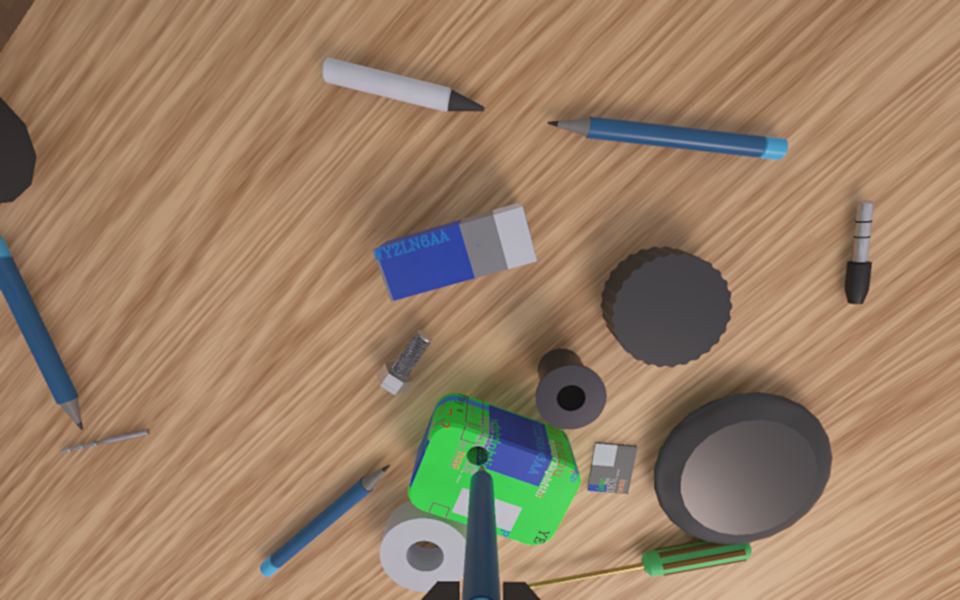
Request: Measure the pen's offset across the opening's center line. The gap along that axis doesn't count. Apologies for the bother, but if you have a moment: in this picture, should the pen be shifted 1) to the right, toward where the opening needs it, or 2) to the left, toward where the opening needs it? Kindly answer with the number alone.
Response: 2
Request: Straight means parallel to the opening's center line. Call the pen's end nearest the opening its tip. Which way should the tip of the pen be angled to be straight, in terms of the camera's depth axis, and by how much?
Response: Toward the camera, 17°
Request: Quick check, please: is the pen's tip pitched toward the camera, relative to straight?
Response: No
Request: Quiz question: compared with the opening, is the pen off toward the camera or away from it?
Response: Toward it
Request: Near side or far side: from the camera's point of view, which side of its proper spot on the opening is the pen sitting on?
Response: Near side
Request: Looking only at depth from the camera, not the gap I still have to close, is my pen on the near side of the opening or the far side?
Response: It's on the near side.
